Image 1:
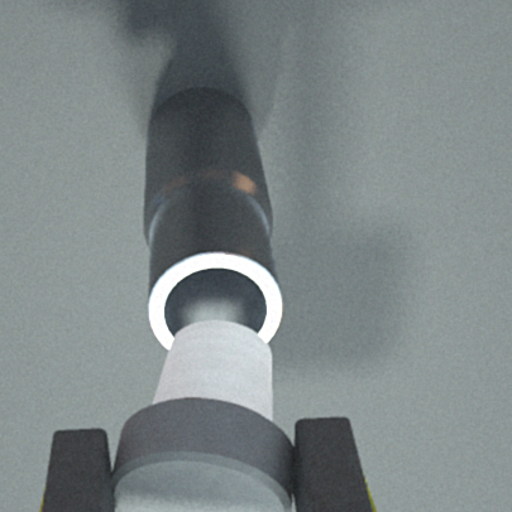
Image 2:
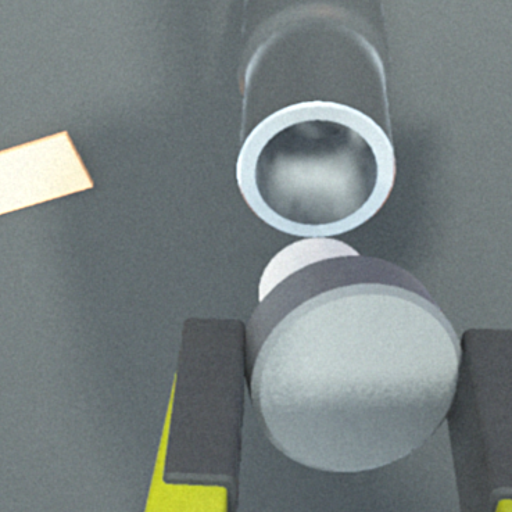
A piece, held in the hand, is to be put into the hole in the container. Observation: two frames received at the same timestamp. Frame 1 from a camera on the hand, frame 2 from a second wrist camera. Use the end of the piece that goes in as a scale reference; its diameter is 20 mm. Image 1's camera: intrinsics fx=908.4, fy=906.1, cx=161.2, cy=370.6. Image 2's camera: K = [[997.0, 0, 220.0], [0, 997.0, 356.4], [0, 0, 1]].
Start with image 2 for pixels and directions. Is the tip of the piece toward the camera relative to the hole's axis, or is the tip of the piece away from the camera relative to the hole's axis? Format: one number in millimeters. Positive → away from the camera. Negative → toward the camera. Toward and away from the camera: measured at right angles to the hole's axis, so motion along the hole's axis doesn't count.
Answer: 6.4
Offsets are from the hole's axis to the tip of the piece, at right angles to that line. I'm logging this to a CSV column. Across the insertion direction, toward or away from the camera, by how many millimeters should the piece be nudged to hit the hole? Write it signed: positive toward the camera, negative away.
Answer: 6.4
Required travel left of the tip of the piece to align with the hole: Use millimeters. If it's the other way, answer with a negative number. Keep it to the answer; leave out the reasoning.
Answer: -0.5
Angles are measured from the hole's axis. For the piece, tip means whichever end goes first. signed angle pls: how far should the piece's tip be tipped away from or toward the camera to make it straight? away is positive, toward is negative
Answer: -14°
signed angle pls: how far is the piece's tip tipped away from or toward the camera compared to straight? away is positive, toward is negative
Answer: +14°
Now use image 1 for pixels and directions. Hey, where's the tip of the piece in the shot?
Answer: (220, 354)
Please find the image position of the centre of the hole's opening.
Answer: (215, 312)
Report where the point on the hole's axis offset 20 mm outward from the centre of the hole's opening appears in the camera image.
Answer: (220, 373)
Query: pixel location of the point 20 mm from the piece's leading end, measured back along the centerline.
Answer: (206, 451)
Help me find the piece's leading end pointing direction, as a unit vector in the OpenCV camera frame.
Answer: [0.15, -0.78, 0.61]
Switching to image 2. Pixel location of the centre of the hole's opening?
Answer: (315, 174)
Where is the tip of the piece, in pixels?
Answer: (314, 290)
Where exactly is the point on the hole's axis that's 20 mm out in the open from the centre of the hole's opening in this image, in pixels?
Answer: (317, 245)
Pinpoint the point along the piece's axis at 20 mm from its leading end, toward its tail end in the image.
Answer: (342, 349)
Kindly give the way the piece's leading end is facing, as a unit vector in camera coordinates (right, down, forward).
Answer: [-0.11, -0.47, 0.88]
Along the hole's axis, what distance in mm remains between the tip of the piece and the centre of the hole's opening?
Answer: 23.1 mm
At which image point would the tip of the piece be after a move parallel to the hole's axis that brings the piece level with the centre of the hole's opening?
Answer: (313, 206)
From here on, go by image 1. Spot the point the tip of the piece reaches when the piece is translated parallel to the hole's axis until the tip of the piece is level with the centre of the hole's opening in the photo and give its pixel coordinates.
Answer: (214, 284)
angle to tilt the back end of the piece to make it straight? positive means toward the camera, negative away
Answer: +14°
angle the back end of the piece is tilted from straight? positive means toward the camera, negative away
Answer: -14°
